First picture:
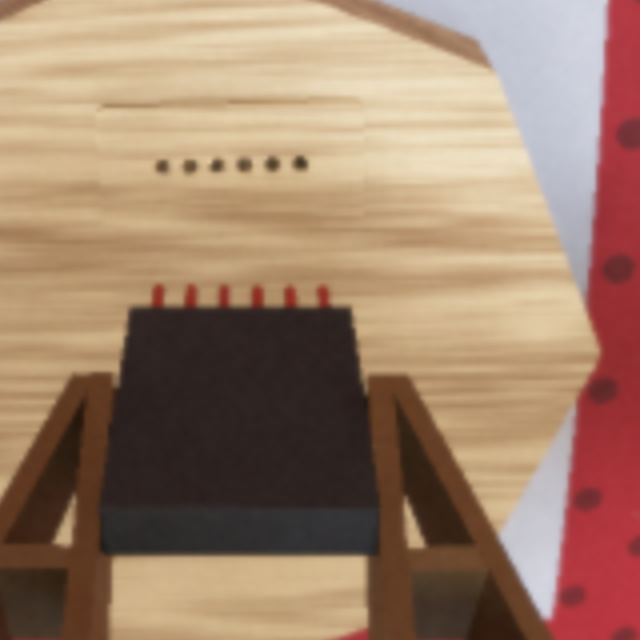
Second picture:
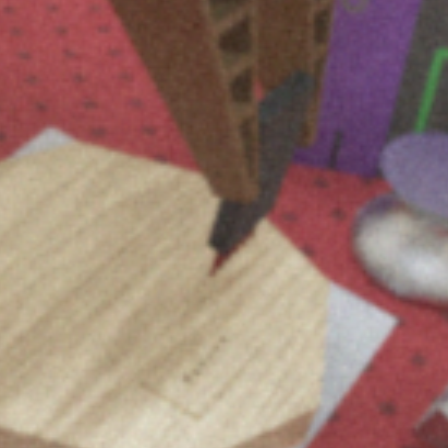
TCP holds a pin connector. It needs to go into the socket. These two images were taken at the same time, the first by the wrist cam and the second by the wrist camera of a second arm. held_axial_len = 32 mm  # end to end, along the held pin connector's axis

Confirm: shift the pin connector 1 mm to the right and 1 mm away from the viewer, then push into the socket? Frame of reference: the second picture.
Yes. It's already straight, so go ahead.
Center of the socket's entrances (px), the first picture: (231,165)
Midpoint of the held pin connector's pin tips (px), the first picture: (240,290)
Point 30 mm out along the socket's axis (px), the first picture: (228,312)
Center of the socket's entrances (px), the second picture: (206,358)
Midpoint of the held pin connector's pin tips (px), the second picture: (231,255)
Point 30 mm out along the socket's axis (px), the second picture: (249,228)
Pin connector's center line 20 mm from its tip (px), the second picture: (262,158)
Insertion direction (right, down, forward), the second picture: [-0.16, 0.75, 0.65]
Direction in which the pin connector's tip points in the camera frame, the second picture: [-0.16, 0.75, 0.65]
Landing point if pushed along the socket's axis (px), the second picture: (197,358)
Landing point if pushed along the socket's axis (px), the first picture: (241,177)
